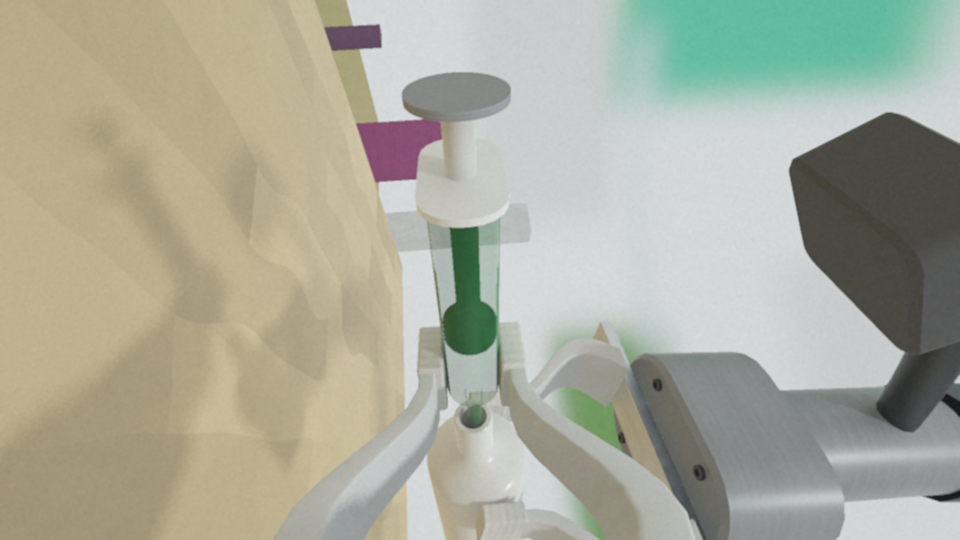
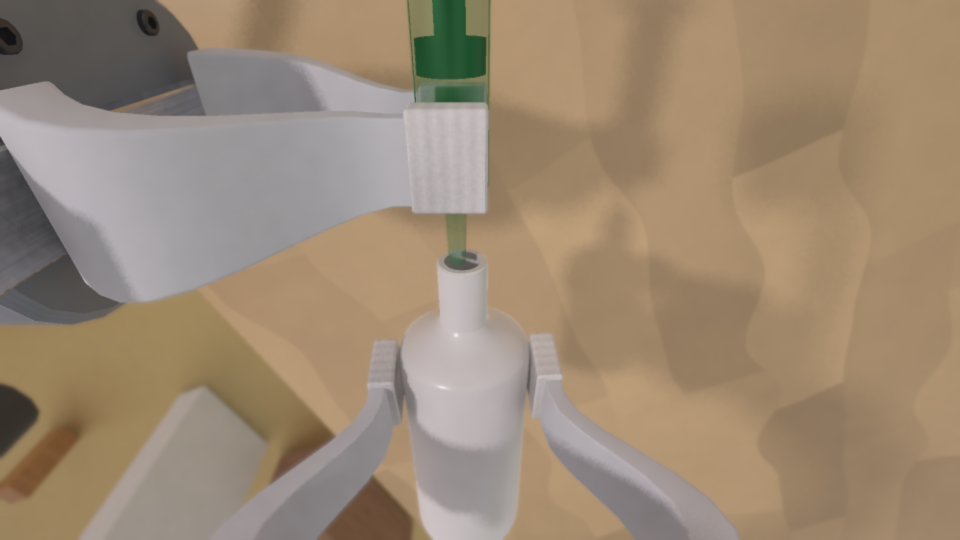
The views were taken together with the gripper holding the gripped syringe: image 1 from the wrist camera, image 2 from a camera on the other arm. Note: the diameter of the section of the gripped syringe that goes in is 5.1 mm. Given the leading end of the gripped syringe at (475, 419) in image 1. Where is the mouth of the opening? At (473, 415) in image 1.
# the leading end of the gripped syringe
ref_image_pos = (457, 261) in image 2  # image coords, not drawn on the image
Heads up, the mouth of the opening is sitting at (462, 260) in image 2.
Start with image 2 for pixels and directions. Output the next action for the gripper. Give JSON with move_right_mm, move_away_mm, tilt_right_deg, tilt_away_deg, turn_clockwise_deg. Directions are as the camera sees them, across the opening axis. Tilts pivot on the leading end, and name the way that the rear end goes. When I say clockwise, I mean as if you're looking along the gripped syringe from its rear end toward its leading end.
{"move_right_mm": 1.2, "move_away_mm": 0.5, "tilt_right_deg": 0, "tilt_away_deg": 0, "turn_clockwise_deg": 0}
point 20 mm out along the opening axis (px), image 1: (470, 379)
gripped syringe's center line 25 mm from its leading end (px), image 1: (472, 372)
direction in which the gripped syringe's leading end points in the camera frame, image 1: [0.03, 0.75, 0.67]
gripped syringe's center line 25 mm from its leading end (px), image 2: (454, 159)
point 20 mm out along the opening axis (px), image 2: (460, 181)
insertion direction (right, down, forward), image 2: [0.01, 0.85, 0.53]
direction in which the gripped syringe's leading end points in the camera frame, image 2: [0.01, 0.85, 0.53]
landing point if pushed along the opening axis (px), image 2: (457, 261)
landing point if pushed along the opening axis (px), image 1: (475, 419)

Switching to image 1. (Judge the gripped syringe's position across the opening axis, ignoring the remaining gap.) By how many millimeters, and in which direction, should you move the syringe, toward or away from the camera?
1 mm away from the camera

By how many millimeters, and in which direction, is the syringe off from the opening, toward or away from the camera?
1 mm toward the camera

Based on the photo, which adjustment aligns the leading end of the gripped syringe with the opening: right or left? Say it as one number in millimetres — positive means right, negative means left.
-1
